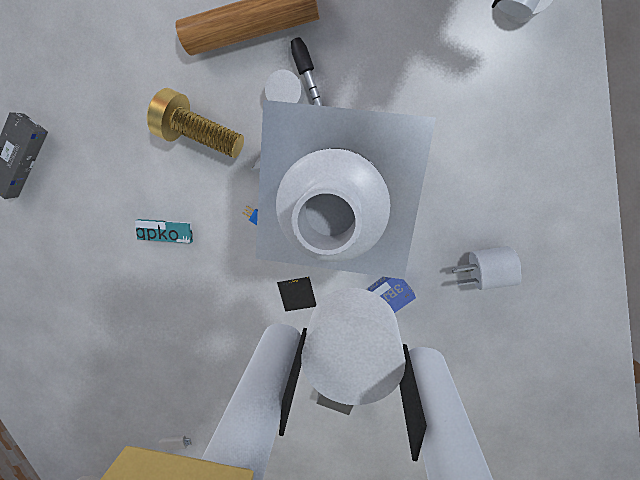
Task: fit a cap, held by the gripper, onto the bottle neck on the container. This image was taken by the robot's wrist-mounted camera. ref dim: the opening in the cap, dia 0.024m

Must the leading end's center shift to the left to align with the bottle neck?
yes
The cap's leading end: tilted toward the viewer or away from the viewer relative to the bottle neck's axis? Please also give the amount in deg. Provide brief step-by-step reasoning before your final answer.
Leading end at [353, 327]
10 mm back along its center line: [352, 346]
If it were straight, that would be at [352, 346]
The difference has a component of 0.0 px away from the viewer
At about 3.02 px/mm, that's 0.0 / 3.02 = 0.0 mm
Its rear end leans asin(0.0 / 10) = 0° that way
Answer: 0°
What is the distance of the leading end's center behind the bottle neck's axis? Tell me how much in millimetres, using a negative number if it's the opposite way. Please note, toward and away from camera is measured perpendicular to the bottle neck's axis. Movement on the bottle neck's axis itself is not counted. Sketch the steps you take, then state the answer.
Leading end at [353, 327], bottle neck at [326, 222]
Gap along the axis ≈ 7.5 mm
Pushed straight on, it lands at [353, 315]
Its miss has a component of 88.1 px away from the viewer
Scale that way ≈ 2.86 px/mm
Offset = 88.1 / 2.86 = 30.8 mm
Answer: 30.8
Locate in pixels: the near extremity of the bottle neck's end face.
[330, 188]
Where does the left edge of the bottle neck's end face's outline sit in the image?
[292, 218]
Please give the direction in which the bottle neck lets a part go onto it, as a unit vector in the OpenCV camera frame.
[0.11, -0.28, 0.95]
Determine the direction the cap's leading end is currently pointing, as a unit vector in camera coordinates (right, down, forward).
[0.11, -0.28, 0.95]
